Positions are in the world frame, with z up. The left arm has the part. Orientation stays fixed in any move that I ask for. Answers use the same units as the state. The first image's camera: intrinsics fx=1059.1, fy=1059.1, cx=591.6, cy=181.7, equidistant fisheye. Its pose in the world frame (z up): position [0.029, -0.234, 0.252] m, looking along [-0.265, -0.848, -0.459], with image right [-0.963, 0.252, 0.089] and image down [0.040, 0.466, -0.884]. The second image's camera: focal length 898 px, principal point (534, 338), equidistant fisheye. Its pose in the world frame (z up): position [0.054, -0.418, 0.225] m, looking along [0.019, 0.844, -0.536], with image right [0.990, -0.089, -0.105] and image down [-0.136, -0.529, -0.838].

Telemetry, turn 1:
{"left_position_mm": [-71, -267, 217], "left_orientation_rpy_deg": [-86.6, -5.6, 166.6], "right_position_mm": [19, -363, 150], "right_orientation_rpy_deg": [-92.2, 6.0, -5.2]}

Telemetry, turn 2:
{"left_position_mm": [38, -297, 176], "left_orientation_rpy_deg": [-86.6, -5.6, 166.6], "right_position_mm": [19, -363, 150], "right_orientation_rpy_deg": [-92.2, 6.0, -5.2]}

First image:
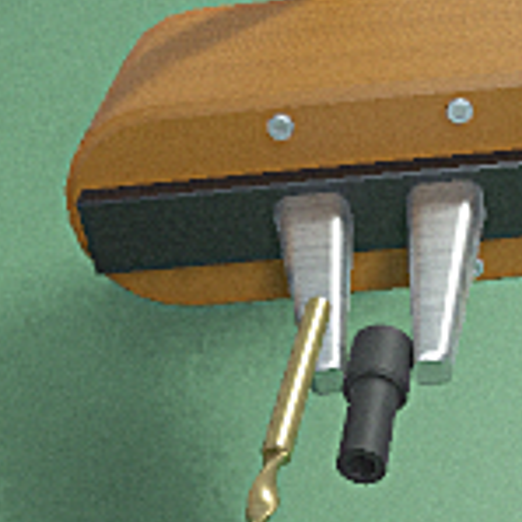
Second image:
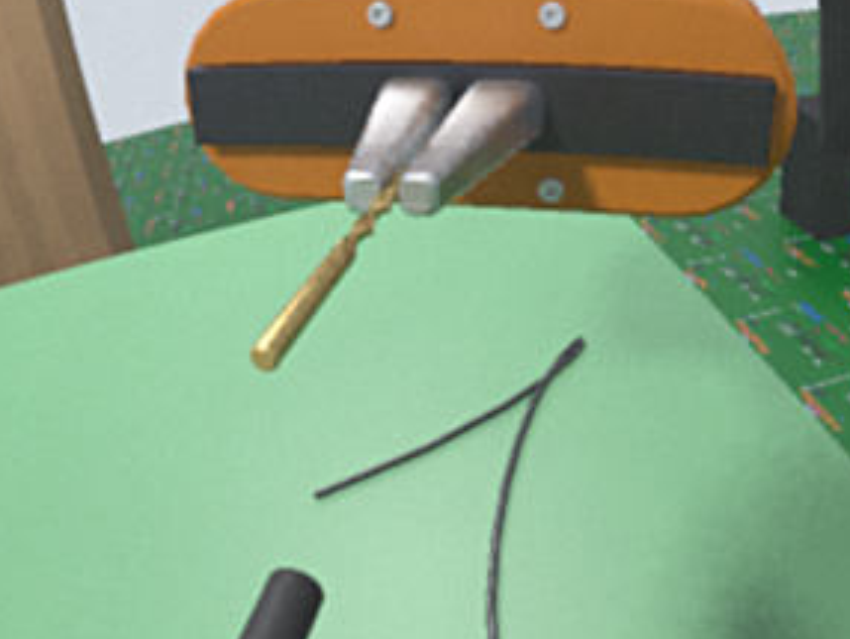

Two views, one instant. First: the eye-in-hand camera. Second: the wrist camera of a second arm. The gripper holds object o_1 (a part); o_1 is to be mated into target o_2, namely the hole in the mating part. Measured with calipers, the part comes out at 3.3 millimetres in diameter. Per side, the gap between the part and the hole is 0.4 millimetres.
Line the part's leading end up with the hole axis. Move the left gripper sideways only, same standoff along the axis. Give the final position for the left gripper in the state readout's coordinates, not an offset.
[34, -298, 145]
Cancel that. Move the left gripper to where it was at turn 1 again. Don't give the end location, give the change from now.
[-109, 30, 41]
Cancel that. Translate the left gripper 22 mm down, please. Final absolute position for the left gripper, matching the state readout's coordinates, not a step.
[38, -297, 154]
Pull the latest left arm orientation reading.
[-86.6, -5.6, 166.6]
